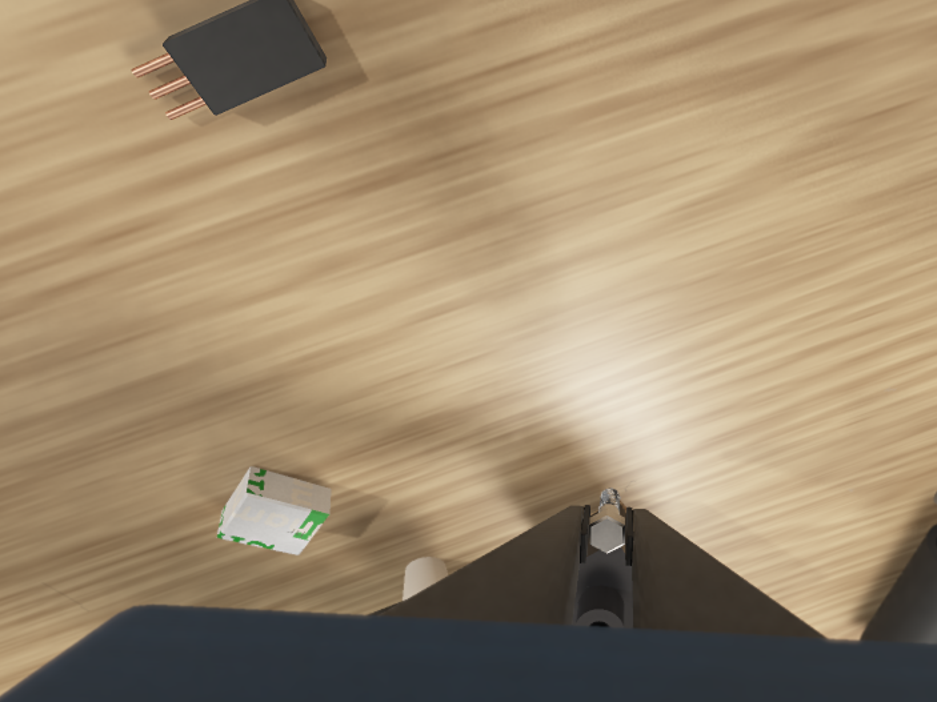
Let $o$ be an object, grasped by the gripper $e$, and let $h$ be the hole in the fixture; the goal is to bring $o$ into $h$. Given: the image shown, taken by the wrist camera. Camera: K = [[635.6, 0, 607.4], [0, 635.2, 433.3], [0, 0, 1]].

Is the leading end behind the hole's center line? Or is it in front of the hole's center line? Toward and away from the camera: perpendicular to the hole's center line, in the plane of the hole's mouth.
in front

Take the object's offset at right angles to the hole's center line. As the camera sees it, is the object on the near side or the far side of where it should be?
the near side

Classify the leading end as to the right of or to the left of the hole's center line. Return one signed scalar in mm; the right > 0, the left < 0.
0.6

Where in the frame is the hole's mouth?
[599, 631]

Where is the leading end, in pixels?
[610, 496]

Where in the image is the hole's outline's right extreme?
[610, 632]

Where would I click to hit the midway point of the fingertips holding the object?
[607, 519]

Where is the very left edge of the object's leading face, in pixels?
[600, 496]

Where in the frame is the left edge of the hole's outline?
[587, 630]

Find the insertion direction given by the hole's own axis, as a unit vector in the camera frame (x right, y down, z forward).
[0.03, -0.26, 0.96]

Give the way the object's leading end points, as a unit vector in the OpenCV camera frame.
[0.04, -0.26, 0.96]

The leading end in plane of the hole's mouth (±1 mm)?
no

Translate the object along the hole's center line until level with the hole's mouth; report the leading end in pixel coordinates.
[611, 486]

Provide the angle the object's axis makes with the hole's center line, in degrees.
1°
